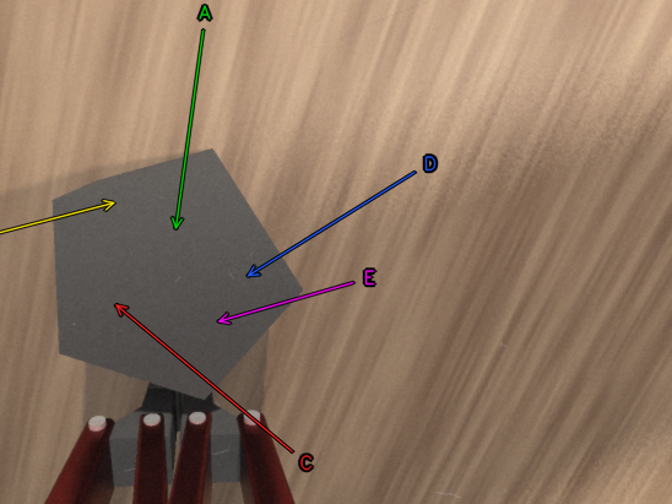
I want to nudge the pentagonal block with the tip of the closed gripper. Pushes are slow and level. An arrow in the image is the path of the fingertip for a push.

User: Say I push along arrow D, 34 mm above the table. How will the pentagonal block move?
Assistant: It slides, and turns clockwise by about 20° (seen from above).
